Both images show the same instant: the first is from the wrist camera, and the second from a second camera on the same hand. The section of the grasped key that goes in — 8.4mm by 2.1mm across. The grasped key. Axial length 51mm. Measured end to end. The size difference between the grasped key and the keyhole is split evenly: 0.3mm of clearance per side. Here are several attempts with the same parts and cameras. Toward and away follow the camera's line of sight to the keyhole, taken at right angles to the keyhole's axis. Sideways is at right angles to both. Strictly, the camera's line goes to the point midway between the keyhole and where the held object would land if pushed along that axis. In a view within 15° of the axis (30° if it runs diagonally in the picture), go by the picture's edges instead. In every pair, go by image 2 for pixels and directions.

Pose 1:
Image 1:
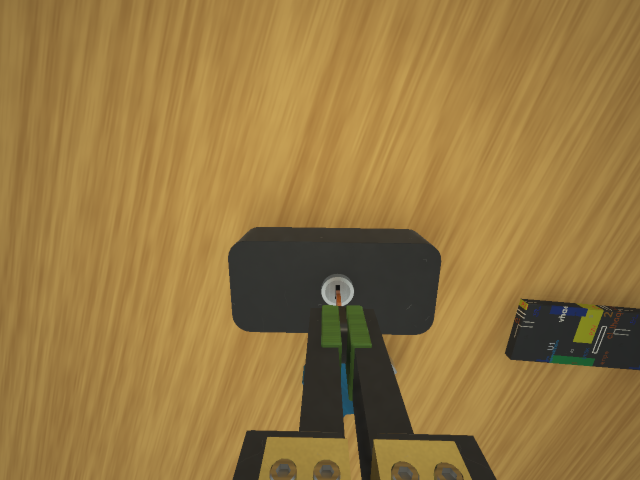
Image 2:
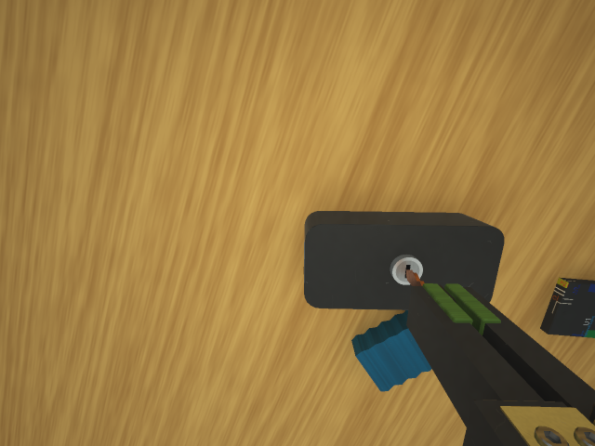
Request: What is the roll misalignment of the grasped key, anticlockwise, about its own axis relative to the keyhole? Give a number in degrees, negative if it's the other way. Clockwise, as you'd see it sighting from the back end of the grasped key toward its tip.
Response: 0

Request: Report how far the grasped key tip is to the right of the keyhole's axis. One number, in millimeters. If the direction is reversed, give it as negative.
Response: 0.0

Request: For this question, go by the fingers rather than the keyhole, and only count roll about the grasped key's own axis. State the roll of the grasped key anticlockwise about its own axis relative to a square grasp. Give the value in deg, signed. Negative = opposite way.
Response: 0

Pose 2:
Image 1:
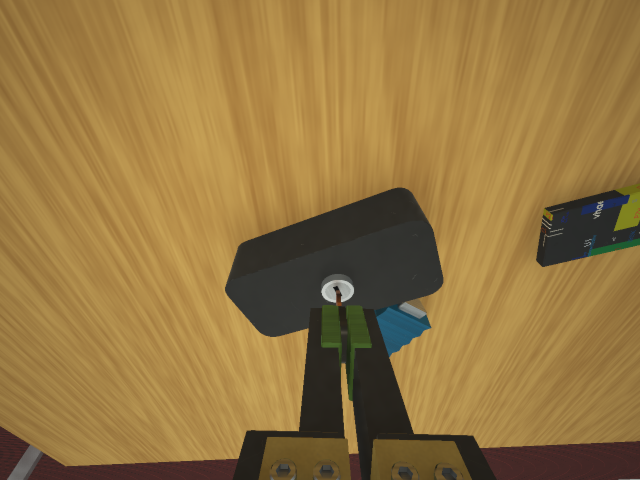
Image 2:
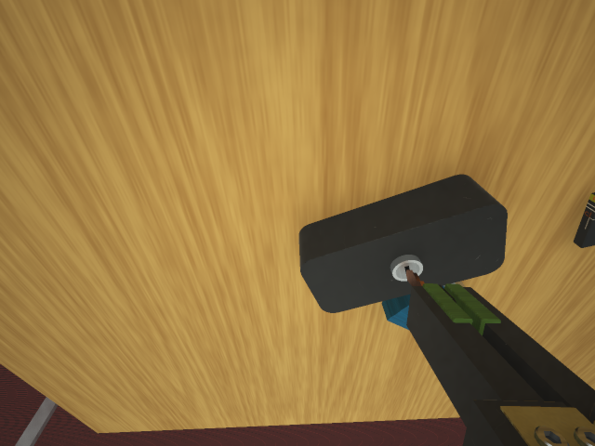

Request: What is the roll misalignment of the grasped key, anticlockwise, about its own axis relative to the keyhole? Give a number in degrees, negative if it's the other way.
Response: -23

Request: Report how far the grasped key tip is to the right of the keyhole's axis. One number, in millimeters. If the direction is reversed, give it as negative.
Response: -0.1

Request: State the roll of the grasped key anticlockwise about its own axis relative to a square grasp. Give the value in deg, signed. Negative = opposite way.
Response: 0

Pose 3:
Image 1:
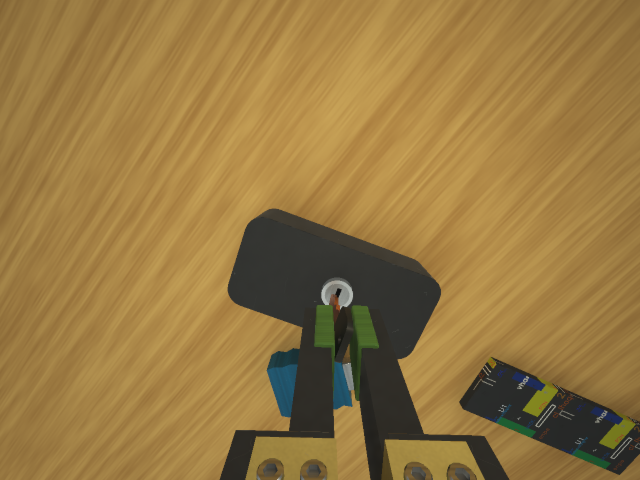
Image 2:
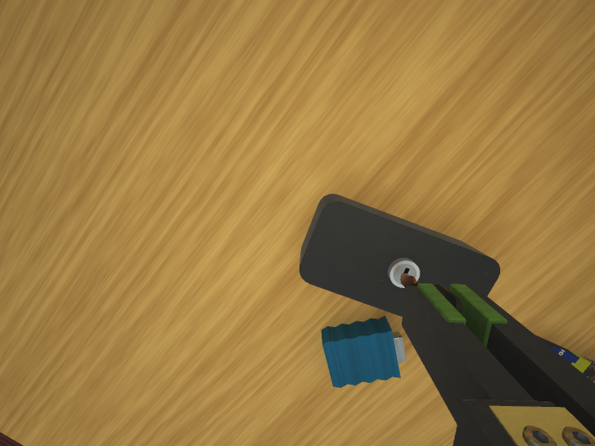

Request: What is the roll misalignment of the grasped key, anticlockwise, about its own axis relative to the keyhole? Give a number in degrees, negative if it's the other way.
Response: 1

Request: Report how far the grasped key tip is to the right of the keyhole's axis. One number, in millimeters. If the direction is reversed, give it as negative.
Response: -1.4

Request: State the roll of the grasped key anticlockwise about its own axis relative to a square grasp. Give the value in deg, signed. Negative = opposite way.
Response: -18

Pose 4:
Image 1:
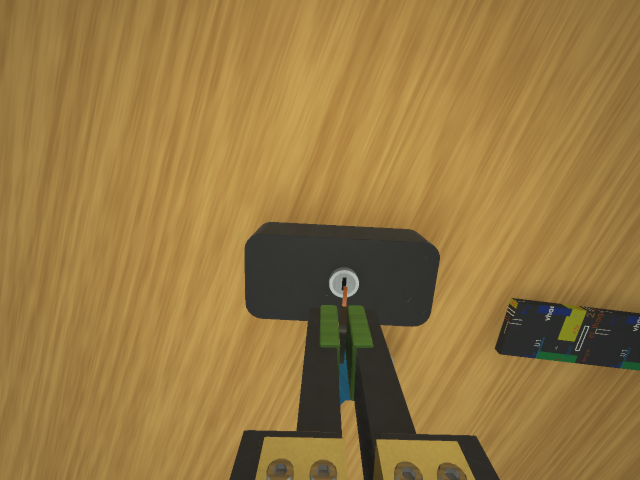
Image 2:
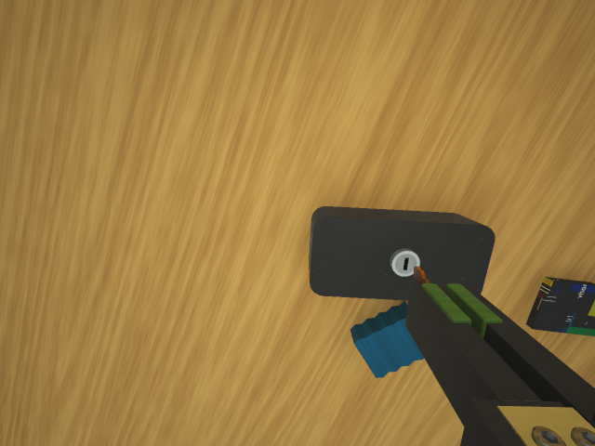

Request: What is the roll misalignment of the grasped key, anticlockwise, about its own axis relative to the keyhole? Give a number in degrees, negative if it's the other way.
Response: 1

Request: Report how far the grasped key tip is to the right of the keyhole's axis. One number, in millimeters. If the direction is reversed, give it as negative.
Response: 2.8

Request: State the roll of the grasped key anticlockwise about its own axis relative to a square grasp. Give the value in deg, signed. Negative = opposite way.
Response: -1
